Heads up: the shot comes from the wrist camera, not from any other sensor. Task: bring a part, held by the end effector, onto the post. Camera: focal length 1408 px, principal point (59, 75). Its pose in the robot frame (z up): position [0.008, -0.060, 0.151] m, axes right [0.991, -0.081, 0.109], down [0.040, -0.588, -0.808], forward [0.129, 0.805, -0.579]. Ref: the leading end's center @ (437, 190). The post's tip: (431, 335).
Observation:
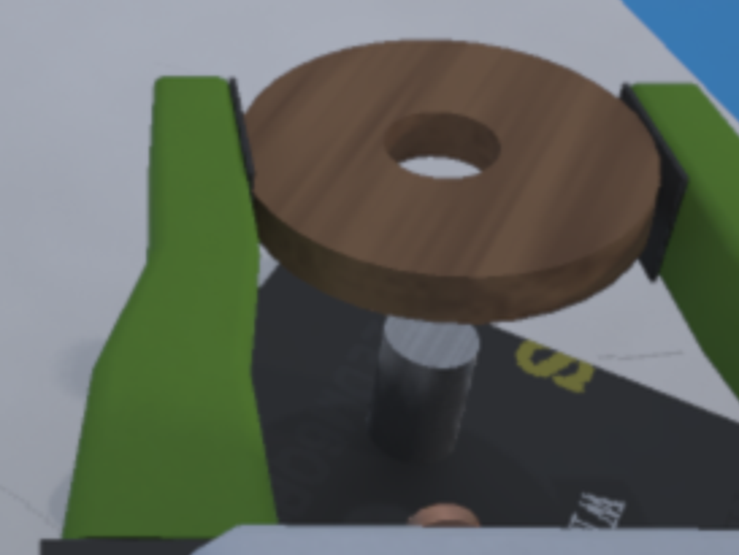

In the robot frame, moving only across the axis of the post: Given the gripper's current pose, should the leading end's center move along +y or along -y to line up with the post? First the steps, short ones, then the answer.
Move right ≈ 2.7 mm, along [0.90, -0.42, 0.10]
Move farther from the camera ≈ 12.0 mm, along [0.42, 0.91, -0.02]
y: 2.7 × -0.42 + 12.0 × 0.91 = 9.8 mm
So: +y
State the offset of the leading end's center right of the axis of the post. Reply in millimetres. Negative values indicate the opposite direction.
-2.7
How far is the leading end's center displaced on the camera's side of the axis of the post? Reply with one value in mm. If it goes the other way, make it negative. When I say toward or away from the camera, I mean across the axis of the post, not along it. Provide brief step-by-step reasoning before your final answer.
Leading end at (437, 190), post at (431, 335)
Gap along the axis ≈ 30.9 mm
Pushed straight on, it lands at (396, 392)
Its miss has a component of 64.4 px closer to the camera
Scale that way ≈ 5.36 px/mm
Offset = 64.4 / 5.36 = 12.0 mm
So: 12.0
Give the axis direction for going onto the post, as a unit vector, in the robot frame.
[0.08, -0.07, -0.99]
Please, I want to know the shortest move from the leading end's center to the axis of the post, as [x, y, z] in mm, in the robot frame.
[7.5, 9.8, 0.0]
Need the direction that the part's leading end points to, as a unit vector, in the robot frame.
[0.18, -0.07, -0.98]
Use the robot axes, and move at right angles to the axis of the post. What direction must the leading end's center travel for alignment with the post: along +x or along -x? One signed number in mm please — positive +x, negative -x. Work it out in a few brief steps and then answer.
Move right ≈ 2.7 mm, along [0.90, -0.42, 0.10]
Move farther from the camera ≈ 12.0 mm, along [0.42, 0.91, -0.02]
x: 2.7 × 0.9 + 12.0 × 0.42 = 7.5 mm
So: 7.5
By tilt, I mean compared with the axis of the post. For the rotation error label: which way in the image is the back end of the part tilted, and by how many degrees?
Left, 5°
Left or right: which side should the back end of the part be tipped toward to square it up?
Right
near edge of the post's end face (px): (425, 365)
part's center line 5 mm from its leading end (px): (440, 153)
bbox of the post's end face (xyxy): [384, 304, 479, 367]
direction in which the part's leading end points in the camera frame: [0.08, 0.84, 0.53]
